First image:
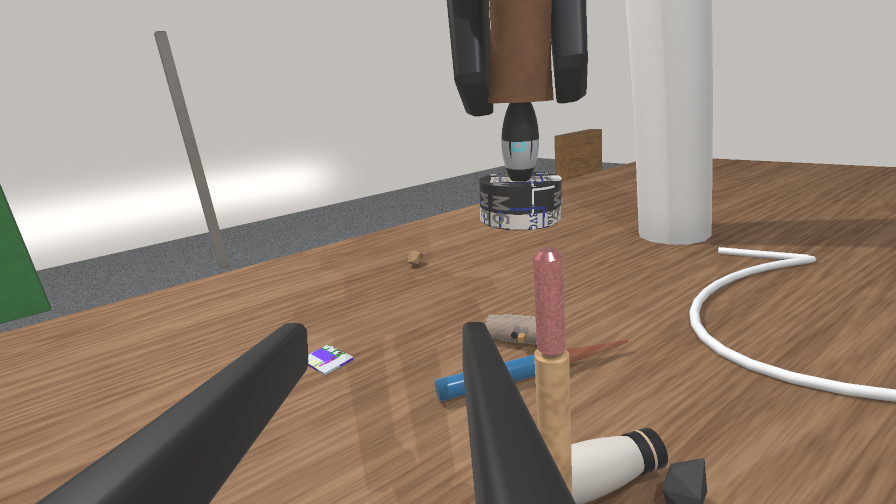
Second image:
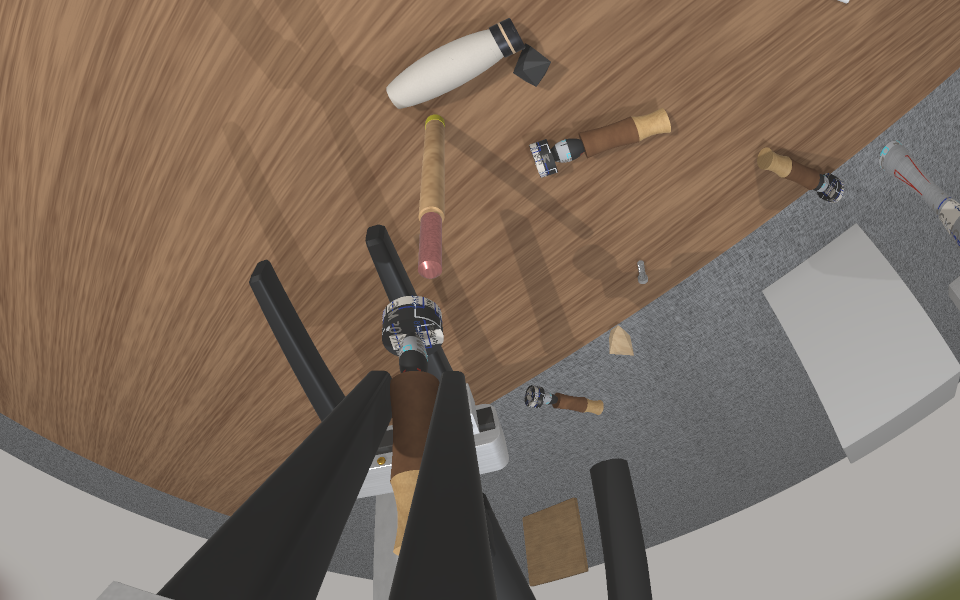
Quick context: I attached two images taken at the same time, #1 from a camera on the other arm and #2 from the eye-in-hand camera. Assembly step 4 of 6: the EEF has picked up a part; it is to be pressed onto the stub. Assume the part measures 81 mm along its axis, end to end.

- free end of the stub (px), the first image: (547, 249)
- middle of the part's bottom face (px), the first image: (519, 219)
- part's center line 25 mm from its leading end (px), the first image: (520, 119)
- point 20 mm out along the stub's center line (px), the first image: (545, 179)
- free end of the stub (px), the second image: (429, 273)
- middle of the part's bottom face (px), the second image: (412, 316)
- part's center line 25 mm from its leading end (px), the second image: (414, 374)
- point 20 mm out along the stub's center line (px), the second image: (429, 315)
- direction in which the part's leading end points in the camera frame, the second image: [-0.12, -0.71, 0.70]
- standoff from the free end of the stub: 0.0118 m
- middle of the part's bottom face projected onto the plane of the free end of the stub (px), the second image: (413, 292)
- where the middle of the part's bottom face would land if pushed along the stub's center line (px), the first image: (522, 261)
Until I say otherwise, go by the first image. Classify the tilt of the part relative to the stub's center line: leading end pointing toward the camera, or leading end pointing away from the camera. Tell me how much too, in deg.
0.1° away
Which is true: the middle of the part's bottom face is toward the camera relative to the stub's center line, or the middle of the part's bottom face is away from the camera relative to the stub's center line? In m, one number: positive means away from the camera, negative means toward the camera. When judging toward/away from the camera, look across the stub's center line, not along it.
-0.0086
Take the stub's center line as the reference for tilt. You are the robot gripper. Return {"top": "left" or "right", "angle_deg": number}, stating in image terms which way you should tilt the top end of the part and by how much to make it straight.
{"top": "left", "angle_deg": 3.2}
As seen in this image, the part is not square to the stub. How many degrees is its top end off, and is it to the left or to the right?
3.2 degrees, to the right
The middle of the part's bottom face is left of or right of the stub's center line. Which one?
left
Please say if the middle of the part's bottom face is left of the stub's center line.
yes
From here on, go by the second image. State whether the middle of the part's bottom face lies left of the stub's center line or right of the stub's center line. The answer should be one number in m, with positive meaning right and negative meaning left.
-0.0056
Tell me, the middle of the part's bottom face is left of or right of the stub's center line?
left
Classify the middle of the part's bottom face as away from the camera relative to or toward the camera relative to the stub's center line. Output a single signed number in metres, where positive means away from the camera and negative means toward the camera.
0.0096
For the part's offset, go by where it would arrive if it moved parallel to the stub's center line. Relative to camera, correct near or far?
Near
